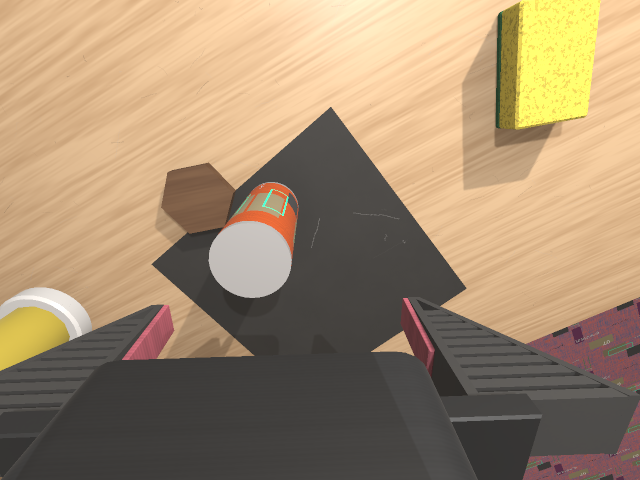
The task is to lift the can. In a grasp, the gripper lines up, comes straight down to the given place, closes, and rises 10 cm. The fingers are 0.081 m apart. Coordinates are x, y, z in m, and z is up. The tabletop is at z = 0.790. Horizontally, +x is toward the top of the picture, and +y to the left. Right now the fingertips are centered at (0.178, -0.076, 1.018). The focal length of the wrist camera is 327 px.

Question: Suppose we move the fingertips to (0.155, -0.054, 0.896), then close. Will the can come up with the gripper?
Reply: Yes

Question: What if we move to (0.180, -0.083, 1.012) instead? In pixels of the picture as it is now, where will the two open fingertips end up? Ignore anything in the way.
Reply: (195, 302) and (414, 296)

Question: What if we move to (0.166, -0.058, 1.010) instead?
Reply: (138, 331) and (346, 325)
